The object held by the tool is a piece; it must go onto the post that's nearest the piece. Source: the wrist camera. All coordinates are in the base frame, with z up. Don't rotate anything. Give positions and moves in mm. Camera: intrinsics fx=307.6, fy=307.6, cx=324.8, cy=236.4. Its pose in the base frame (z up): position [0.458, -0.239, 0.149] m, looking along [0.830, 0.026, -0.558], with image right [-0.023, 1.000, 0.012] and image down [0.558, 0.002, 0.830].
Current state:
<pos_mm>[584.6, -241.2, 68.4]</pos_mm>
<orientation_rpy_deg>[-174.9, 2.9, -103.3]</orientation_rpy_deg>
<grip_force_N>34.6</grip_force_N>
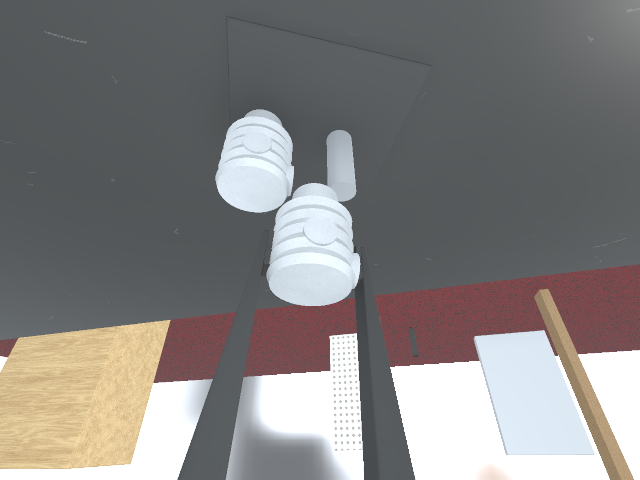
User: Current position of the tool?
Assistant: [584.6, -241.2, 68.4]

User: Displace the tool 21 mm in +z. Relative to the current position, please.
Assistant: [0.0, 0.0, 21.0]

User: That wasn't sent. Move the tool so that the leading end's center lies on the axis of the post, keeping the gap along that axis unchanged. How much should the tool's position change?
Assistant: [4.2, 15.3, 0.0]
